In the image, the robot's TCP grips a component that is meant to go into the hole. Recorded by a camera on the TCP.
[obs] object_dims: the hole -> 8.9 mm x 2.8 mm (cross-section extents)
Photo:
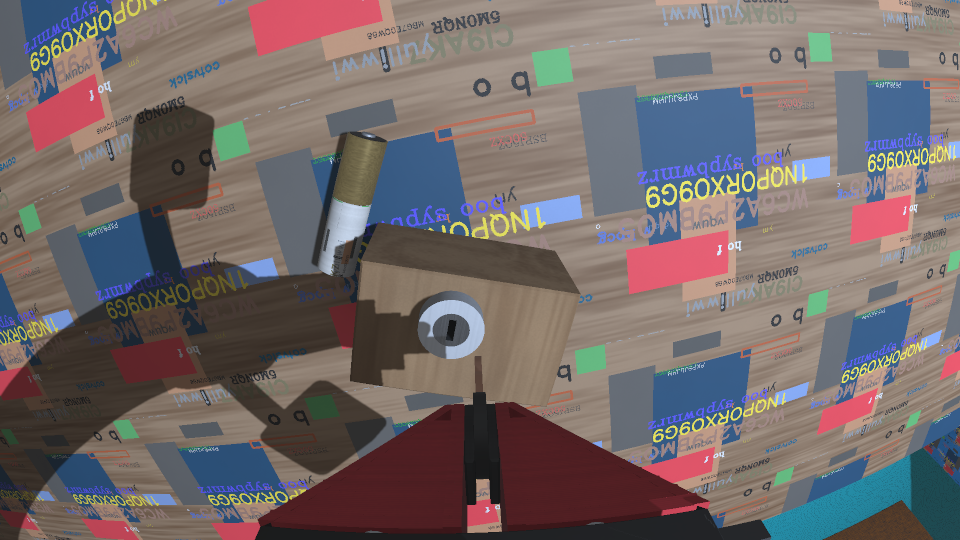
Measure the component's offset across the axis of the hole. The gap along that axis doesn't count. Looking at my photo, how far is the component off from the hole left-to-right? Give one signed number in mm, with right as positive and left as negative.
+8.6 mm
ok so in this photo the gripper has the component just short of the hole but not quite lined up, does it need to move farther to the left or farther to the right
farther to the left
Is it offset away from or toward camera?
Toward
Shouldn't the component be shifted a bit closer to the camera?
No
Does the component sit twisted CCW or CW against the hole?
It sits twisted 13° CCW.
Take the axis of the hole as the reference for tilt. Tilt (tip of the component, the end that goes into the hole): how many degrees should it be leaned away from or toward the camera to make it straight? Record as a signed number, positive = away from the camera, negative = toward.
-4°
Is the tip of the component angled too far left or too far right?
Too far right
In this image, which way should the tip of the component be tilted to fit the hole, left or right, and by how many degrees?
Left, 2 degrees
